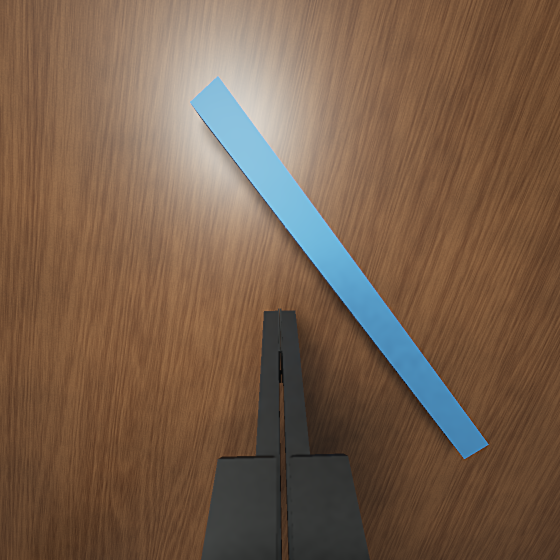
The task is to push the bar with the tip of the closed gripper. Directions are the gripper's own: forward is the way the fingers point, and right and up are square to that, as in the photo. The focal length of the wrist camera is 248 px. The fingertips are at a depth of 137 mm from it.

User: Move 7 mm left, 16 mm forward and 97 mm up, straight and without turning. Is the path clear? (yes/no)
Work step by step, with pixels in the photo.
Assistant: Path of the gripper's tip: (279, 324) to (257, 113)
Height above the table: 12 mm to 35 mm
Nothing is in the way.
Answer: yes

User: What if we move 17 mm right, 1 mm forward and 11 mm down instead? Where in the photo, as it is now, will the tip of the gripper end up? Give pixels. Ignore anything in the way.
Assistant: (308, 336)

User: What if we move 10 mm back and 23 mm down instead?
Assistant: (280, 367)

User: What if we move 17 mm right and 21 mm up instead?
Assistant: (313, 293)
